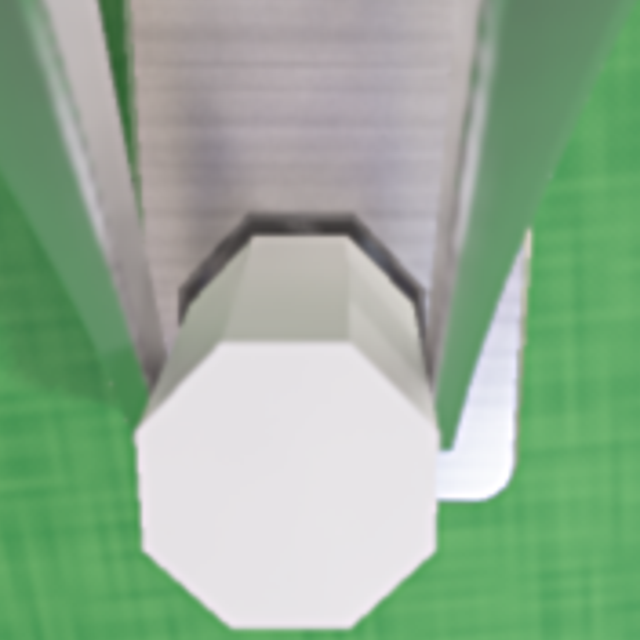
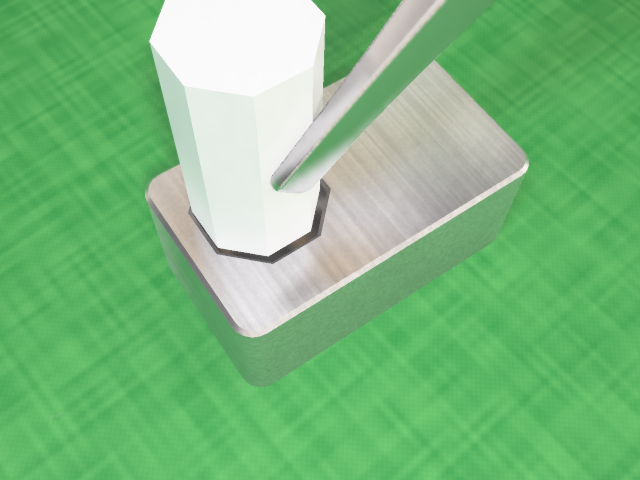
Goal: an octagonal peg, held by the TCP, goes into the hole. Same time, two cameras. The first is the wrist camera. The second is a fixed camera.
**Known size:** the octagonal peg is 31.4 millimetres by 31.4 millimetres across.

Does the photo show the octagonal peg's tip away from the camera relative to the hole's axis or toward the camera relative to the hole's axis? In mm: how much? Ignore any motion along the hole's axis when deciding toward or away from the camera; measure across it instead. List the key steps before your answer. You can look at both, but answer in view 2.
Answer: View 2: tip at [256, 200], hole at [260, 200]
View 1: tip at [302, 350], hole at [302, 341]
Let g be the gap along the axis, d the offset away from view 2's camera, and s the offset to the right in view 2
s ≈ -0.9 mm
In view 2 it looks 0.3 mm out along the axis: 0.53 g + 0.85 d = 0.3
In view 1 it looks 0.1 mm across the axis (right is positive): -0.93 d + 0.36 s = 0.1
Solving: g = 1.3 mm, d = -0.5 mm
Answer: toward, 0.5 mm
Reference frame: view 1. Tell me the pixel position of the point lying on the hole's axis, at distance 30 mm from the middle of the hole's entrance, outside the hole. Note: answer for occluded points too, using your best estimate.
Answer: [296, 397]
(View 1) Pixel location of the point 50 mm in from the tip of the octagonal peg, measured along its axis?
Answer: [291, 456]
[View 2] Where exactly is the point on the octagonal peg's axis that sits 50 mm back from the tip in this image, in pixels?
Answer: [243, 72]
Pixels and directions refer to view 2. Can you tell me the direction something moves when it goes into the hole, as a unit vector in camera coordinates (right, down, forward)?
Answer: [-0.02, 0.48, 0.88]
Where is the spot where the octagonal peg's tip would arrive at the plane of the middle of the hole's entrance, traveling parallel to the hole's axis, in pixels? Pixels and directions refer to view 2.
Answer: [256, 202]
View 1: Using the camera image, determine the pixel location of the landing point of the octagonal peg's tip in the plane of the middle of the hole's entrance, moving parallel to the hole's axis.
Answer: [302, 348]
